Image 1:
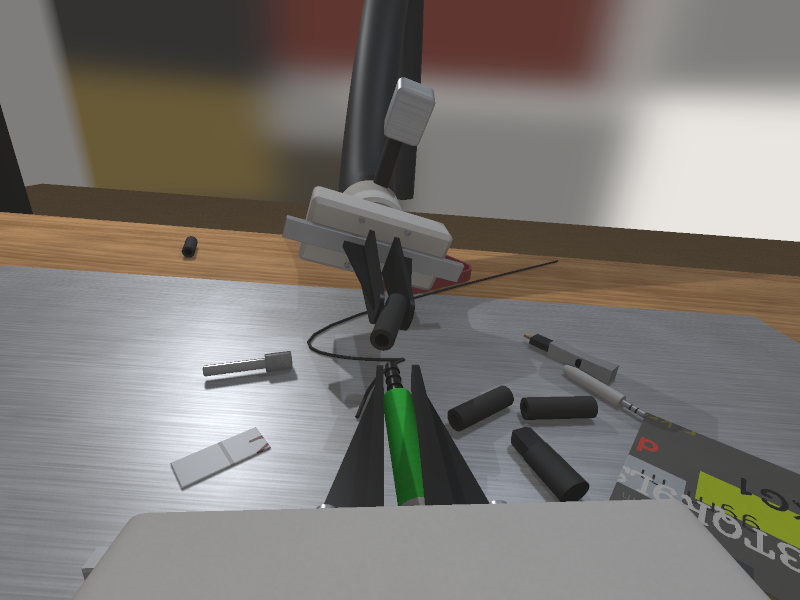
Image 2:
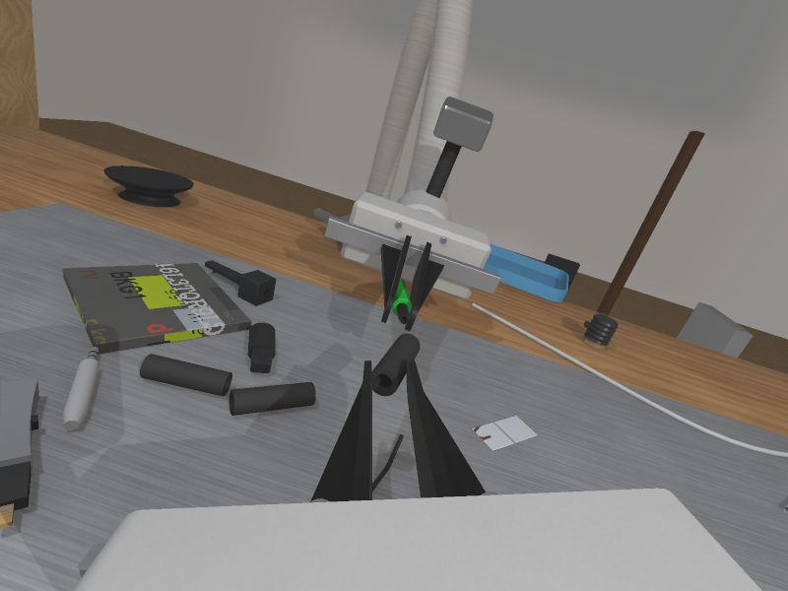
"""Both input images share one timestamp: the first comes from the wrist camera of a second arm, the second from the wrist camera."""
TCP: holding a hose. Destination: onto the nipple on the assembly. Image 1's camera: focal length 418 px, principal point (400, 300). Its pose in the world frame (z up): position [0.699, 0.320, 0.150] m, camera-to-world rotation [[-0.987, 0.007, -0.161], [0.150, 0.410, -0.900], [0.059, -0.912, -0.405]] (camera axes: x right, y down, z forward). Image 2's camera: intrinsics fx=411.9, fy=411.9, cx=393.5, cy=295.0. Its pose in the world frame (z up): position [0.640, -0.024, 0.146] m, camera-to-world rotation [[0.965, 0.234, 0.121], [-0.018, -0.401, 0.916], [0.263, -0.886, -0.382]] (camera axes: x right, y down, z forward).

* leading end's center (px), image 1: (381, 340)
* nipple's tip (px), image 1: (390, 366)
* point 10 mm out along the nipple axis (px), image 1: (388, 351)
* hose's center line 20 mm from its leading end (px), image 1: (390, 320)
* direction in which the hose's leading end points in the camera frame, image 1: [-0.18, 0.44, -0.88]
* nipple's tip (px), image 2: (404, 319)
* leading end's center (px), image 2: (408, 344)
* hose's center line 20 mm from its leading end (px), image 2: (396, 361)
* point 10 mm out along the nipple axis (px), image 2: (405, 326)
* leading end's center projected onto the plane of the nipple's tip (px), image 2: (404, 326)
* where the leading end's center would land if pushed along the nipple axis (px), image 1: (387, 373)
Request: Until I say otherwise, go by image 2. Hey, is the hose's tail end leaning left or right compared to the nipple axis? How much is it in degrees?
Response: 18° left
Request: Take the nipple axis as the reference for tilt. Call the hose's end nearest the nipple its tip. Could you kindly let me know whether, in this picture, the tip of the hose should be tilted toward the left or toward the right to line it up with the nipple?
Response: The tip should be tilted toward the left.
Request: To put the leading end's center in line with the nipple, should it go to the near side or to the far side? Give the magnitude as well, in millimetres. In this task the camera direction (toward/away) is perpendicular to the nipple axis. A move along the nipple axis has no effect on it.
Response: 4.0 mm to the near side
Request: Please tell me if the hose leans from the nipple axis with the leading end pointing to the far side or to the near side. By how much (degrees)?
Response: 6° to the far side
